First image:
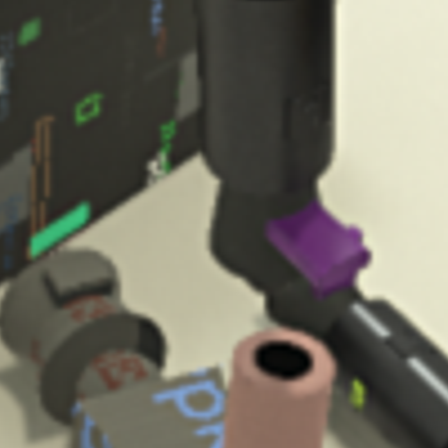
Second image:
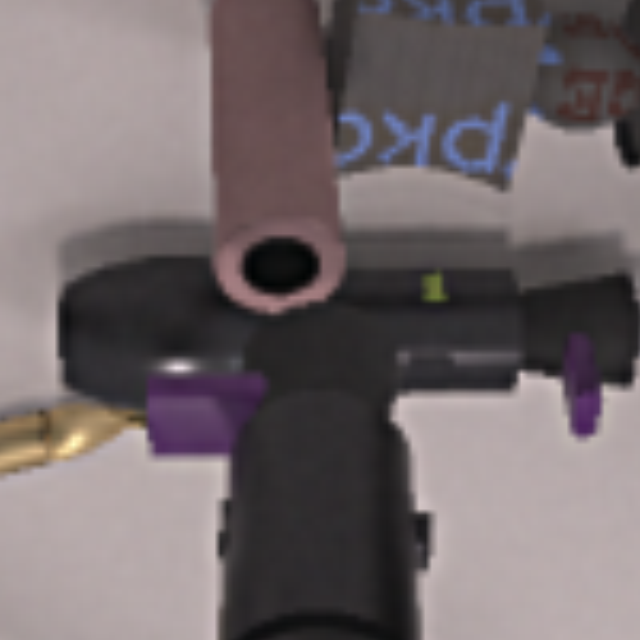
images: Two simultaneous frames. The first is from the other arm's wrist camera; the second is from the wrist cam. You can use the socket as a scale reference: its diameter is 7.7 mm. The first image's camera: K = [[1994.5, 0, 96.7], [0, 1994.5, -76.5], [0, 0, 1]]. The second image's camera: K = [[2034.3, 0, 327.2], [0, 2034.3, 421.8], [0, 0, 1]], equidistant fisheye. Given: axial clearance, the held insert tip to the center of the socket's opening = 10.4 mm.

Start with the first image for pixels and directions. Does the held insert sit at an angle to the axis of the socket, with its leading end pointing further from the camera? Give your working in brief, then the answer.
If it were straight, the held insert would be seen about 53° from end-on
It's seen about 44° from end-on
Its tail end leans 53 - 44 = 9° nearer to the camera, so its leading end points further from the camera
Answer: yes

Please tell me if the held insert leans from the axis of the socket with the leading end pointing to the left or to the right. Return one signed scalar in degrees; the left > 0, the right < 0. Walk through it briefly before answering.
Leading end at (269, 278)
30 mm back along its center line: (267, 89)
If it were straight, that would be at (295, 66)
The difference has a component of 24.8 px to the left
At about 8.88 px/mm, that's 24.8 / 8.88 = 2.8 mm
Its tail end leans asin(2.8 / 30) = 5° that way, so its leading end points to the right
Answer: -5

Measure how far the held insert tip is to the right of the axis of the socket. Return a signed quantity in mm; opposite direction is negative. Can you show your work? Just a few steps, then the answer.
Leading end at (269, 278), socket at (283, 359)
Gap along the axis ≈ 10.4 mm
Pushed straight in, it lands at (260, 347)
Its miss has a component of 24.1 px to the left
Scale that way ≈ 8.19 px/mm
Offset = 24.1 / 8.19 = 2.9 mm
Answer: -2.9

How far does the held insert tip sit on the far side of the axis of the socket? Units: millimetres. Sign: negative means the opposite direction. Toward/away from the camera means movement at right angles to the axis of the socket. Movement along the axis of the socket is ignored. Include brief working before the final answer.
The first image: leading end at (269, 278), socket at (283, 359)
The second image: leading end at (321, 330), socket at (280, 266)
Let g be the gap along the axis, d the offset away from the first image's camera, and s the offset to the right in the first image
s ≈ -2.9 mm
In the first image it looks 9.2 mm out along the axis: 0.78 g + 0.63 d = 9.2
In the second image it looks 3.3 mm across the axis (right is positive): 0.73 d - 0.69 s = 3.3
Solving: g = 10.4 mm, d = 1.8 mm
Answer: 1.8
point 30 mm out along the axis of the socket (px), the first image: (310, 155)
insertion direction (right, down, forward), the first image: [-0.06, 0.89, 0.46]
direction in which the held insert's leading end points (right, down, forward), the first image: [0.06, 0.81, 0.58]
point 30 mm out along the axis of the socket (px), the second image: (295, 496)
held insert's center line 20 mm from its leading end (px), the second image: (320, 459)
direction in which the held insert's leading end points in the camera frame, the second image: [0.00, -0.57, 0.82]
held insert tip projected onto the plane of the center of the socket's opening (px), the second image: (314, 257)
